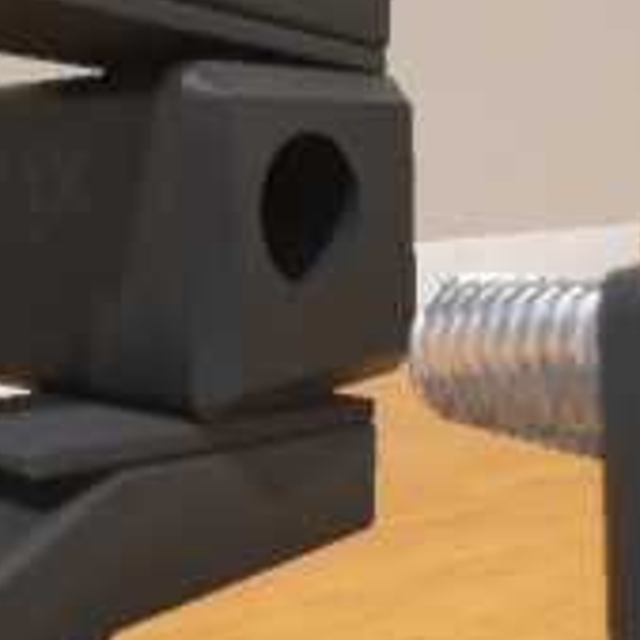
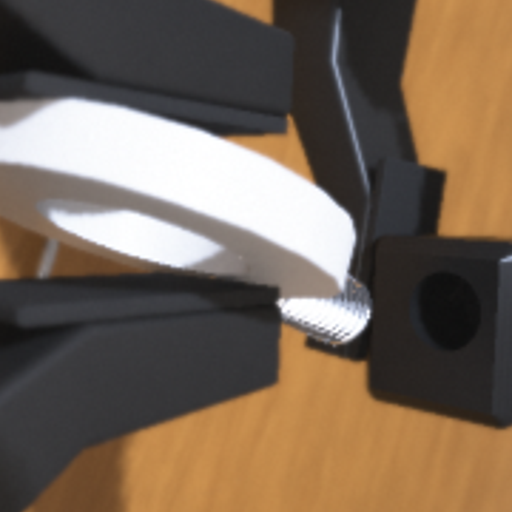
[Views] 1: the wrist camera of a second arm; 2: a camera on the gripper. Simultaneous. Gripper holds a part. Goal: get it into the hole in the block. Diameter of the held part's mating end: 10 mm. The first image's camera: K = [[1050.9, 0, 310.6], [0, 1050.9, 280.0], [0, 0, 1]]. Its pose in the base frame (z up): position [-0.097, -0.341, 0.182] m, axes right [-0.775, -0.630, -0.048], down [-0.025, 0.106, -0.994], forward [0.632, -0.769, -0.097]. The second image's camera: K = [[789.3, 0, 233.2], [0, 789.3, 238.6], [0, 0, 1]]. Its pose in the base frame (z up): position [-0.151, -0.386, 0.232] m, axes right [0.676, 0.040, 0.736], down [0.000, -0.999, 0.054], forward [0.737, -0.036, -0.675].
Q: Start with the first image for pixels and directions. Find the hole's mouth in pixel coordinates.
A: (312, 210)

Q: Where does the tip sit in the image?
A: (465, 348)

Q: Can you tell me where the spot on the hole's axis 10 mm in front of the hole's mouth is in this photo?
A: (432, 211)

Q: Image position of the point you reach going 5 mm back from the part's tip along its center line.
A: (518, 356)

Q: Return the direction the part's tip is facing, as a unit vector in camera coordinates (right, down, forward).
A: [-0.52, -0.05, 0.85]

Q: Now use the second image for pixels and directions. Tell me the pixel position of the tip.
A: (341, 310)

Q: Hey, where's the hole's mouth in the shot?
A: (443, 311)

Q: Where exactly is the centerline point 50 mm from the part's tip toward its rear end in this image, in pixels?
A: (58, 164)

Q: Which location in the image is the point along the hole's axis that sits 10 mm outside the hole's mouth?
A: (405, 316)

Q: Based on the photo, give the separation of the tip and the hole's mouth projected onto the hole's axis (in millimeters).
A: 12 mm

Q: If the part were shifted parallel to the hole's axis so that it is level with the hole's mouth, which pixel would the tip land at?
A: (389, 305)

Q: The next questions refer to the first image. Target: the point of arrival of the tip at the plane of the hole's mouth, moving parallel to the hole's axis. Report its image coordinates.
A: (317, 333)

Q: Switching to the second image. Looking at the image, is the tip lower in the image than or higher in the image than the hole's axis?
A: Higher

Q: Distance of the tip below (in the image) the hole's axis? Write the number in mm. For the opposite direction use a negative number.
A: -2

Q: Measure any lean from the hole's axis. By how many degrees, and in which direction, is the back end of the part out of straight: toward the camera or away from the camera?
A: 6.3°, toward the camera

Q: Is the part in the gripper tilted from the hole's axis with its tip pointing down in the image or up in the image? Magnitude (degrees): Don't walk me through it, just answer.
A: Down, 18.6°

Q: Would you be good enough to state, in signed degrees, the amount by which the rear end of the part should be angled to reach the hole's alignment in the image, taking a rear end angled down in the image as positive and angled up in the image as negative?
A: +18.6°

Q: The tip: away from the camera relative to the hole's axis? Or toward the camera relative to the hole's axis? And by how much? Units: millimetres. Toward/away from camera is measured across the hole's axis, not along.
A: Away, 9 mm

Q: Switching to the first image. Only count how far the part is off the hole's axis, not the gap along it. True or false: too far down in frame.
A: True
